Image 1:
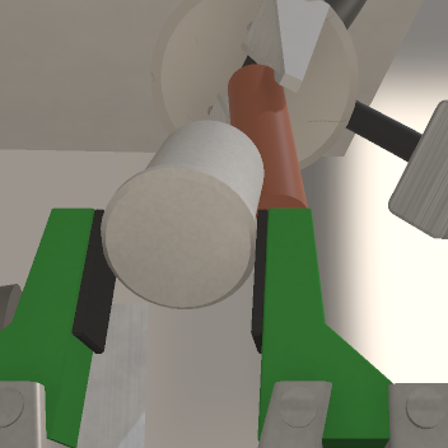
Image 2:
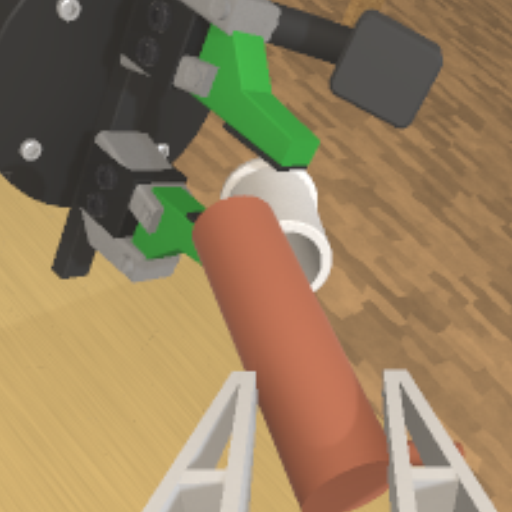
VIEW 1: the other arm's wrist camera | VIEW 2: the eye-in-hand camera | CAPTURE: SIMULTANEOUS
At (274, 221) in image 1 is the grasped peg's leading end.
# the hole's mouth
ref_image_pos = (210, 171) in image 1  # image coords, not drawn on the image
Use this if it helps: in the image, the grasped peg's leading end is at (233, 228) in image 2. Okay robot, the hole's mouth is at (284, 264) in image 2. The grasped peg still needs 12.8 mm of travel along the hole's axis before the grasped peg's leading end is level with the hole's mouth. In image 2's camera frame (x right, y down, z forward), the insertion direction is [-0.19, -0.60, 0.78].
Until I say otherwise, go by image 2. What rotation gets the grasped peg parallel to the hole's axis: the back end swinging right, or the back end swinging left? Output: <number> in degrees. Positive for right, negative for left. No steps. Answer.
-10

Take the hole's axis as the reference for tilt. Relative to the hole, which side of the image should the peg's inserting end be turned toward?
Right

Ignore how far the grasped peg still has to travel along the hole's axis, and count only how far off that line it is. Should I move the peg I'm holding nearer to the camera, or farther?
I should move it farther.

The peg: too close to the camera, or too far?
Too close

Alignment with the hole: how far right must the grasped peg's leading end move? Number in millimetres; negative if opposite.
+7.7

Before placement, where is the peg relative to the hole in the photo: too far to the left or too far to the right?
It's too far to the left.

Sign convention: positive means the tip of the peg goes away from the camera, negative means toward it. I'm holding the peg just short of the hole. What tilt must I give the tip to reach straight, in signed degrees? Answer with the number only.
18
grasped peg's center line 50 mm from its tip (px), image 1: (255, 89)
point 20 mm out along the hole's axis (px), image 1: (225, 135)
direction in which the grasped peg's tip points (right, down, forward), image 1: [0.16, 0.60, -0.78]
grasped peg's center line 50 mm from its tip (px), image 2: (350, 486)
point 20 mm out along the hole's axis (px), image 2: (300, 323)
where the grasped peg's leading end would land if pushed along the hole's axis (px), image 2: (228, 194)
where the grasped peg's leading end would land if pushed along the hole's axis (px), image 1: (269, 251)

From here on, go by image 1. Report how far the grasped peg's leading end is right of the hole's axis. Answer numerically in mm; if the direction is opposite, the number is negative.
+14.3

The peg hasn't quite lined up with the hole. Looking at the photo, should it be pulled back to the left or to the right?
It should be pulled back to the left.
